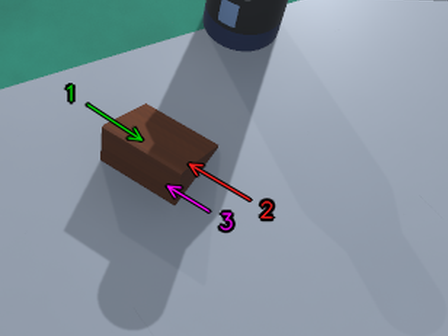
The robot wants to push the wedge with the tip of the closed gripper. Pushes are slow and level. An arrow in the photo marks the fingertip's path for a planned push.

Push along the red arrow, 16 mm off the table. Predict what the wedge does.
It slides along with almost no turn.
